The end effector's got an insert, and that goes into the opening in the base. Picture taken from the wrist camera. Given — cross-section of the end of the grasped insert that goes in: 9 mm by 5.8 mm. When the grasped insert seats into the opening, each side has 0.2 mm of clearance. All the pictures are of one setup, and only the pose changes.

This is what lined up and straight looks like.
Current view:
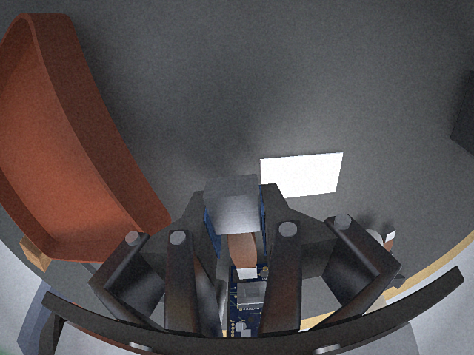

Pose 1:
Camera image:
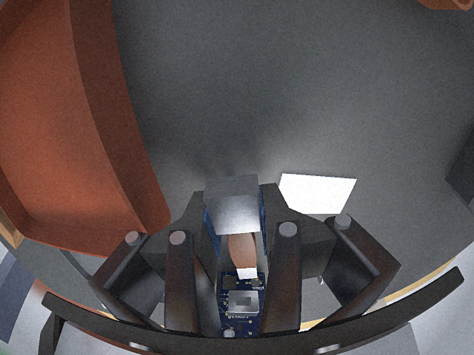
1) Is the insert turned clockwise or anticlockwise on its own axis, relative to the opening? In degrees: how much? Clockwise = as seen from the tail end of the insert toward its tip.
0 degrees

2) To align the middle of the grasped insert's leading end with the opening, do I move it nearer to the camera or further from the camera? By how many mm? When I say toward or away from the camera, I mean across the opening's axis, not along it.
5.0 mm nearer

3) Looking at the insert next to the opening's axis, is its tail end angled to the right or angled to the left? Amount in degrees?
11 degrees left

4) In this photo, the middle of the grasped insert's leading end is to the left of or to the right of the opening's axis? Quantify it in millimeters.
1.6 mm left

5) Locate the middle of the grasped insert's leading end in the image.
(248, 274)

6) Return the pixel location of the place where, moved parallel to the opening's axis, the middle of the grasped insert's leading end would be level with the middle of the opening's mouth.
(243, 293)
